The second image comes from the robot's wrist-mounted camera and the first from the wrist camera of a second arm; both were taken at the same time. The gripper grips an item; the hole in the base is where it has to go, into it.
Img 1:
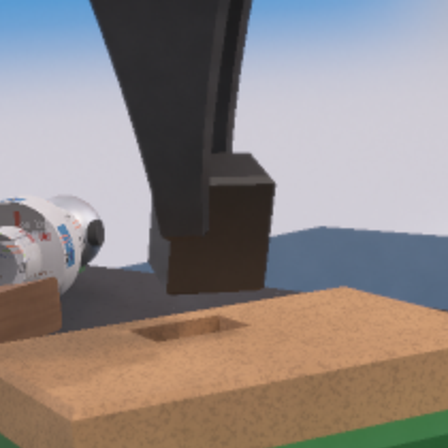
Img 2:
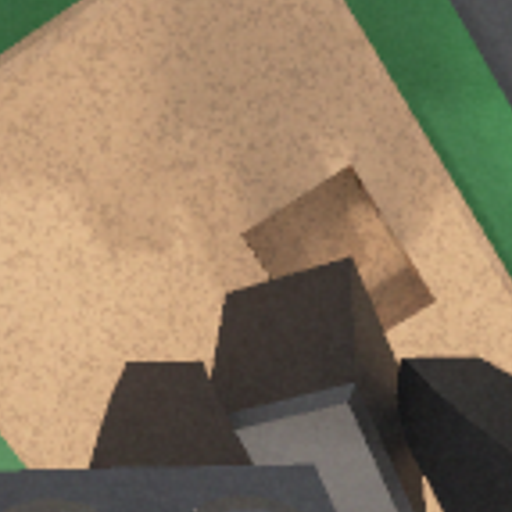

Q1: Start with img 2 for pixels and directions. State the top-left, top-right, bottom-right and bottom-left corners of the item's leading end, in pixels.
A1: [238, 293], [345, 261], [401, 391], [297, 417]

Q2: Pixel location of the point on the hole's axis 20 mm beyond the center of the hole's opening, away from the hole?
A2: [401, 347]

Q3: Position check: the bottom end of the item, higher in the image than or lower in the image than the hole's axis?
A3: Lower

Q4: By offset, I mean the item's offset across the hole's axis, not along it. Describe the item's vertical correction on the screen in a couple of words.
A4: Move it up

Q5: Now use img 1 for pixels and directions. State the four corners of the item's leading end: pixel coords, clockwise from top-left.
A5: [153, 268], [238, 264], [256, 290], [169, 295]

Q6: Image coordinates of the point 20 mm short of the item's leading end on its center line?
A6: [214, 170]

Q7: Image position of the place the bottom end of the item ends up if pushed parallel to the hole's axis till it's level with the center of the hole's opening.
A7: [209, 332]

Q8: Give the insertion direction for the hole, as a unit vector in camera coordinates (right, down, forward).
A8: [0.07, 0.96, 0.25]

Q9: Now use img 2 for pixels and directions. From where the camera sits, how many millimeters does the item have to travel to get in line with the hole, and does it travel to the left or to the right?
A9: 4 mm, to the right

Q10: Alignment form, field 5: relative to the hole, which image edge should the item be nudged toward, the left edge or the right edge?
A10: Right edge

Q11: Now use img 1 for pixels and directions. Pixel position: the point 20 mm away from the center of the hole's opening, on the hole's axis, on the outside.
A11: [179, 215]

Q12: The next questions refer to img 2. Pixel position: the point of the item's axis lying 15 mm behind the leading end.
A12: [318, 445]

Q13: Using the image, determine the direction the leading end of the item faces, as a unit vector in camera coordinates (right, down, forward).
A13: [0.20, -0.44, 0.88]

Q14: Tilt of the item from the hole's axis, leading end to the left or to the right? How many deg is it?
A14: Right, 14°

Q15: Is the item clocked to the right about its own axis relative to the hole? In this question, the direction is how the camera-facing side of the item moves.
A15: Yes

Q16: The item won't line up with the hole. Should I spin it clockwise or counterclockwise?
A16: Spin it 9° counterclockwise.

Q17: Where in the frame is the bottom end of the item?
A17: [320, 342]

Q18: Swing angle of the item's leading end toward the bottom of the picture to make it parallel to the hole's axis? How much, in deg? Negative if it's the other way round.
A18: +11

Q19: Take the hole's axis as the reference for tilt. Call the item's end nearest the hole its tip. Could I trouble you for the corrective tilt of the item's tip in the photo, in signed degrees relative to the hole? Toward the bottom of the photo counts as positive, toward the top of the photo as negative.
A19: +11°

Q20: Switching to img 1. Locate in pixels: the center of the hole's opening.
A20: [189, 328]

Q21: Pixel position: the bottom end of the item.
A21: [204, 279]

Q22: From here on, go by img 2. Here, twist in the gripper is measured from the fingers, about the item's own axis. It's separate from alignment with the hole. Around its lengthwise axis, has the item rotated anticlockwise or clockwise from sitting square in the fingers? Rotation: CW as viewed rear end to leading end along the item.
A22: Anticlockwise

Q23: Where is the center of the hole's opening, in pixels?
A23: [339, 268]

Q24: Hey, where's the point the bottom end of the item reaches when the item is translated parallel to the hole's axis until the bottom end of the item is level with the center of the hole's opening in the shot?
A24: [298, 306]
